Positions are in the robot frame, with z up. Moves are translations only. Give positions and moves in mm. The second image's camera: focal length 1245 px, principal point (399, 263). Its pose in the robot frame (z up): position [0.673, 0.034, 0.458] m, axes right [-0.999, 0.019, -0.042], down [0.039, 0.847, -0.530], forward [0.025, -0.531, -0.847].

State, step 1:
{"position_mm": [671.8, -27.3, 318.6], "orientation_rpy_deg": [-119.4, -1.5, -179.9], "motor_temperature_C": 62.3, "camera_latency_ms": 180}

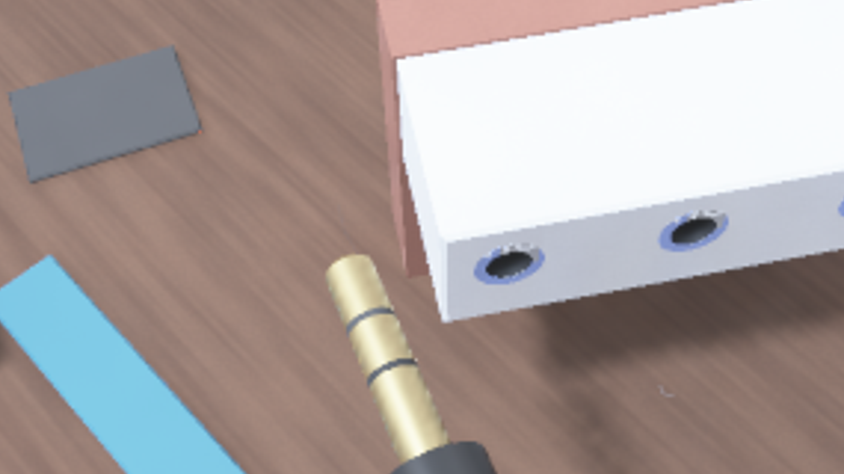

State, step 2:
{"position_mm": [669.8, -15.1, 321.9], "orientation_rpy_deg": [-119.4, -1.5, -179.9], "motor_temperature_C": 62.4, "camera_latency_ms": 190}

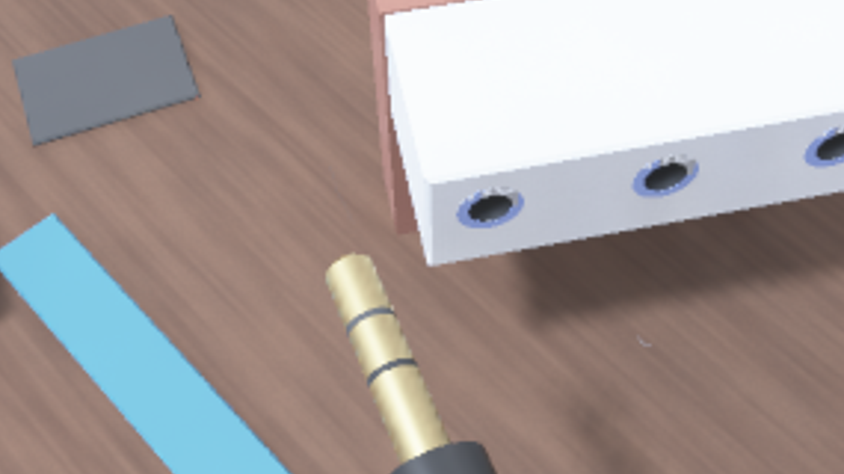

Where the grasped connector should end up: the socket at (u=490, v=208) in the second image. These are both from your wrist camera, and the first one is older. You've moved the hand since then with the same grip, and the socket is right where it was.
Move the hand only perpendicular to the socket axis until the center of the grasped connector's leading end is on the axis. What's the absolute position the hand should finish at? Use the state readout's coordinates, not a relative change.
[646.6, -19.0, 299.4]
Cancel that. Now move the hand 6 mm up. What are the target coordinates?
[669.8, -15.1, 327.9]
